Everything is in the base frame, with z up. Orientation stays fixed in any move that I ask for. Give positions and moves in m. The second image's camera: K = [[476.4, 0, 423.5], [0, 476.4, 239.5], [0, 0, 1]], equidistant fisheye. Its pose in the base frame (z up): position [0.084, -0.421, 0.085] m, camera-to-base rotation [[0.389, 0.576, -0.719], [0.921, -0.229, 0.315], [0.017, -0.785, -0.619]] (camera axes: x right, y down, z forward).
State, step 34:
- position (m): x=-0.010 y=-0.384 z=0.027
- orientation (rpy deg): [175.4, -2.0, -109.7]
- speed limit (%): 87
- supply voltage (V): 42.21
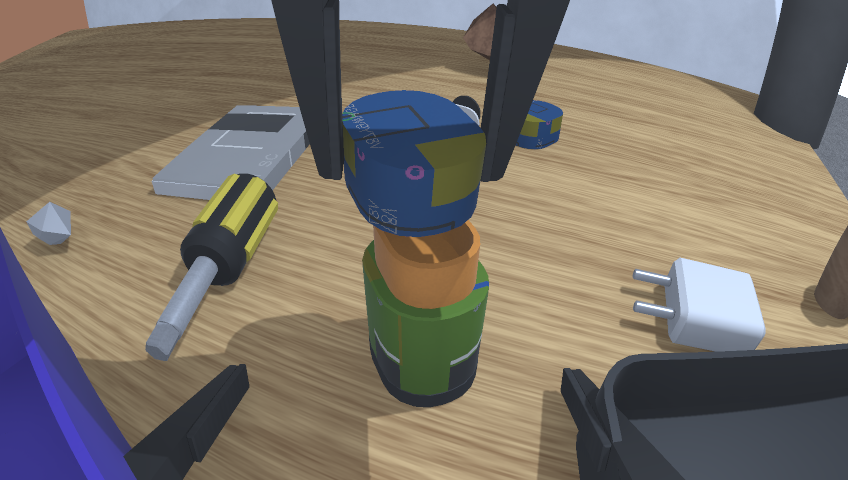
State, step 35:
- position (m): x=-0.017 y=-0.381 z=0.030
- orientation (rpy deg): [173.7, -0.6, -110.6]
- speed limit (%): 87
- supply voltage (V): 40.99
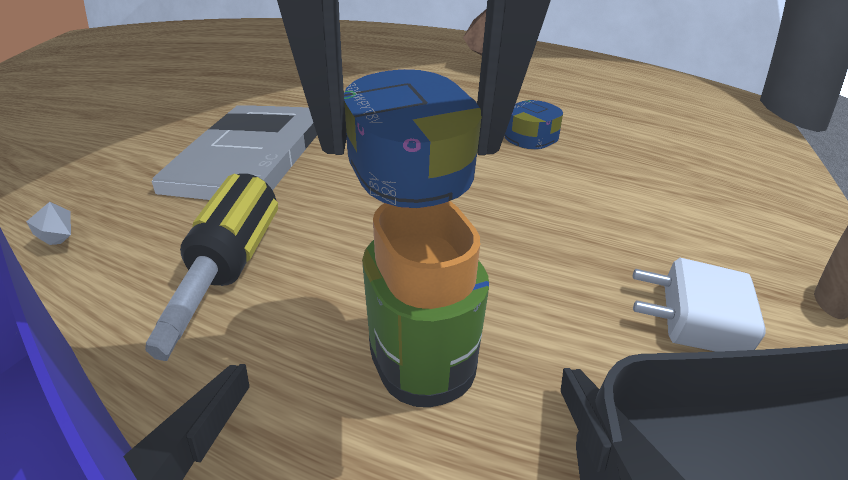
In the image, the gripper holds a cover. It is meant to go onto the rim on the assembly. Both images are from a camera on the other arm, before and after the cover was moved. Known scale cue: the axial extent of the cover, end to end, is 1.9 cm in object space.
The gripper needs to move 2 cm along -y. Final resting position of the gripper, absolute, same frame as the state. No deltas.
x=-0.017 y=-0.401 z=0.030
